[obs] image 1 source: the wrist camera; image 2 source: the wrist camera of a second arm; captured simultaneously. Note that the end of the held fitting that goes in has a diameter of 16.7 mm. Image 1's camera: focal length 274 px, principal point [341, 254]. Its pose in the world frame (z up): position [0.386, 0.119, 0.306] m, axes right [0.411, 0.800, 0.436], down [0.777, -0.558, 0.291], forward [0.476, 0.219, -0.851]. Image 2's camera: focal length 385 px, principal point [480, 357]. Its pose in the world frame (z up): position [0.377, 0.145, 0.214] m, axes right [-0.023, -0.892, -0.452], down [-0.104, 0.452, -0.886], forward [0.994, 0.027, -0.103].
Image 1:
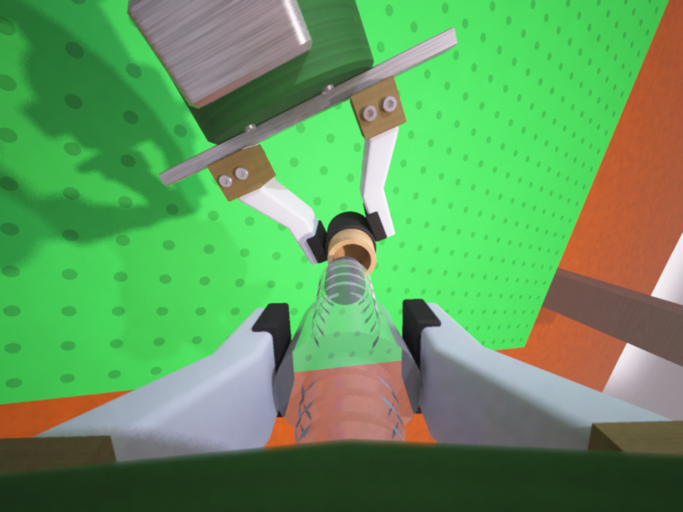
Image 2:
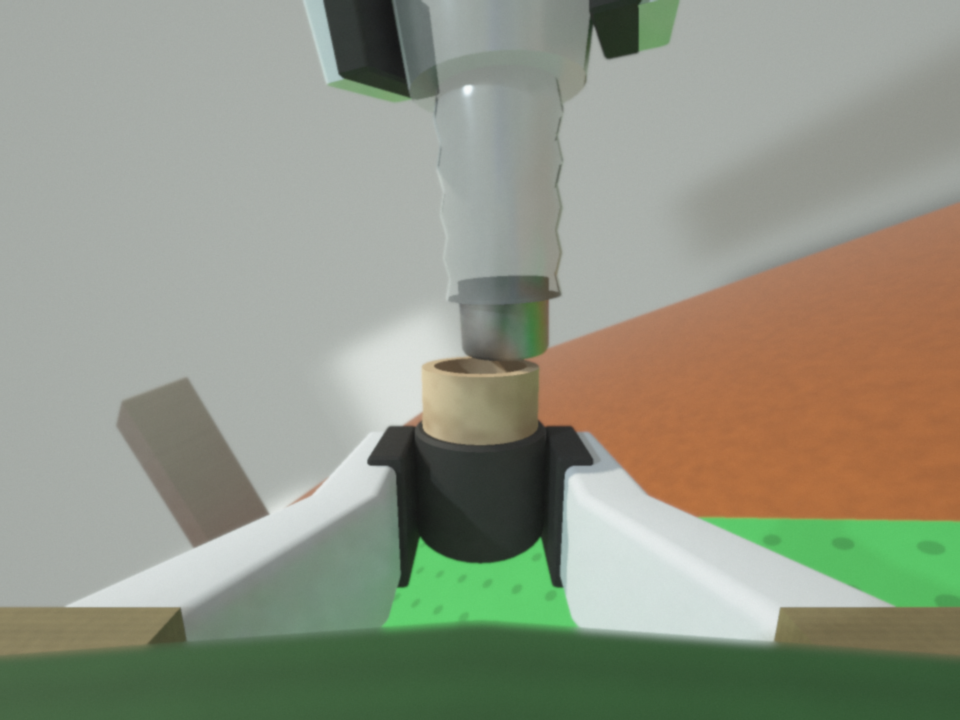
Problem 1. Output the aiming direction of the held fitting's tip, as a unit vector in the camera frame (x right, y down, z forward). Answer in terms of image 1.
[0.00, -0.35, 0.94]
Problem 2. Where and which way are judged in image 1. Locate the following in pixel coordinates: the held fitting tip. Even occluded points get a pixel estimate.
[344, 273]
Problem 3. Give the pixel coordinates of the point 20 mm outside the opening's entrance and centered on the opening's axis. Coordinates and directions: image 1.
[353, 287]
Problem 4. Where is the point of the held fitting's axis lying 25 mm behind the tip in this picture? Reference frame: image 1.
[345, 301]
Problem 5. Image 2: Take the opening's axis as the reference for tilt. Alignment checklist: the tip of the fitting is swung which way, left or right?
right
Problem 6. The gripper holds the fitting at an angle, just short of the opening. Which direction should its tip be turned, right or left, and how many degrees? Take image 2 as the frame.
Left, 3 degrees
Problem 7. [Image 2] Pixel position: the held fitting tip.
[505, 349]
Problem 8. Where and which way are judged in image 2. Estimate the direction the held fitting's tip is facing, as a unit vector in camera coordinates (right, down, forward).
[0.05, 0.96, 0.28]
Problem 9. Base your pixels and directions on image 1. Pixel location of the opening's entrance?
[351, 261]
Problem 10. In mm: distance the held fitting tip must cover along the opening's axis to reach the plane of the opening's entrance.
2.6 mm
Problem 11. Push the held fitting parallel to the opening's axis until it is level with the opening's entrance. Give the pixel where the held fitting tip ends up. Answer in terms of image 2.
[505, 362]
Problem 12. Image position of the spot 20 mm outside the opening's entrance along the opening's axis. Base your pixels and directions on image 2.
[480, 255]
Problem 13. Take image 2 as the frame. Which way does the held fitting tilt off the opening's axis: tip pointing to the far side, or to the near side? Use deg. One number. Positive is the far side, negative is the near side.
7
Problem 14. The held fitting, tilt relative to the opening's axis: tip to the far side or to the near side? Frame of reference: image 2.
Far side
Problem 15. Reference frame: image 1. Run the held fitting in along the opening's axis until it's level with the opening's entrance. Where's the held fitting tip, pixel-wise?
[344, 270]
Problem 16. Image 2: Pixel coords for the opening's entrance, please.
[480, 365]
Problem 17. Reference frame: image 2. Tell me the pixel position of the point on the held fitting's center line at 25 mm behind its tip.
[500, 211]
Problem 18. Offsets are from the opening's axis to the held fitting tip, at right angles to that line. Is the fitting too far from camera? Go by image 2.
Yes
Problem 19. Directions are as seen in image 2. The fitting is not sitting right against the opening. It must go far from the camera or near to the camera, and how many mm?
Near to the camera, by 3.1 mm.
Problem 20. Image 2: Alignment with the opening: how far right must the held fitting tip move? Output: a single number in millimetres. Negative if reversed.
-4.7
